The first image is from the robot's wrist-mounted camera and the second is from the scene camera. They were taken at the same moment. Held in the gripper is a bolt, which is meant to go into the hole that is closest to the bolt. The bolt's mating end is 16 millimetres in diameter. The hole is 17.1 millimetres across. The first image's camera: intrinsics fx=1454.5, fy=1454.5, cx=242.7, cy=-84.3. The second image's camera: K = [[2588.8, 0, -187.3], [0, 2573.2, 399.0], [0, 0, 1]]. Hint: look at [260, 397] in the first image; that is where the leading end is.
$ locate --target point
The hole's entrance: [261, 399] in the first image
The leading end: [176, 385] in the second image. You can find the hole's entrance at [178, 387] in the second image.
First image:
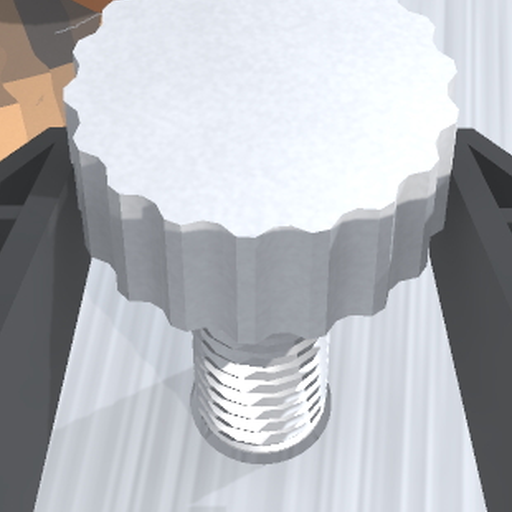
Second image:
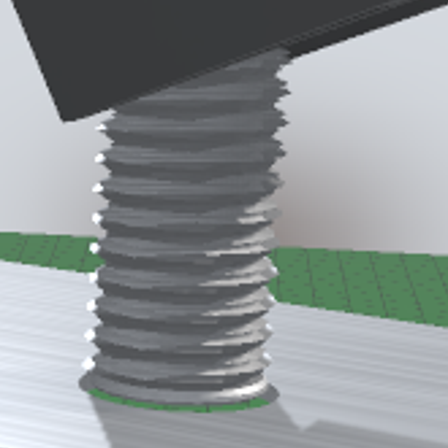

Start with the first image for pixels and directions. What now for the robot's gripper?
It's lined up and straight, so guide it straight in.

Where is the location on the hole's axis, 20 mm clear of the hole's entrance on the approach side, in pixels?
[261, 297]

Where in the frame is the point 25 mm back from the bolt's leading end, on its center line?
[261, 267]

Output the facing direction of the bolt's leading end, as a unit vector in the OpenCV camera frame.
[0.01, 0.78, 0.63]

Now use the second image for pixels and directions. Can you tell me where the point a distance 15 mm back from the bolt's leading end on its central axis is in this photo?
[186, 213]

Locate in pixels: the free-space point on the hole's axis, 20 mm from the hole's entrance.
[192, 156]

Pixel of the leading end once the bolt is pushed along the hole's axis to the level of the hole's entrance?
[176, 387]

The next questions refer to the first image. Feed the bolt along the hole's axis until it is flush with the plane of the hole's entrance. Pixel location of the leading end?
[260, 398]
